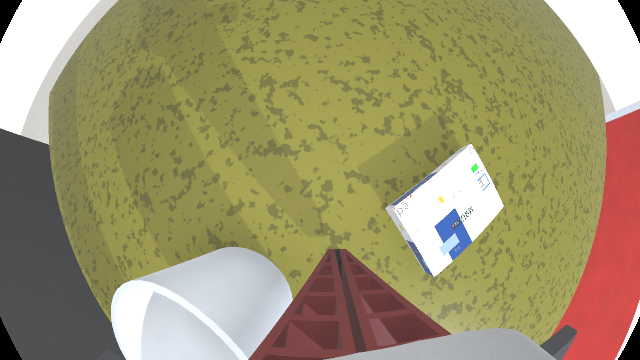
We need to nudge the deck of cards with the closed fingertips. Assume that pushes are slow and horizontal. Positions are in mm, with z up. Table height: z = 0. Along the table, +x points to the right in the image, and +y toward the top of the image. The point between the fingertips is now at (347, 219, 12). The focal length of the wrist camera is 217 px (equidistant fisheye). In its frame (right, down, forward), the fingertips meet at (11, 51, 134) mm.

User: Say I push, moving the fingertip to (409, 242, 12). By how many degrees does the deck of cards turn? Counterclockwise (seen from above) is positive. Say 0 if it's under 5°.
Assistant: 0
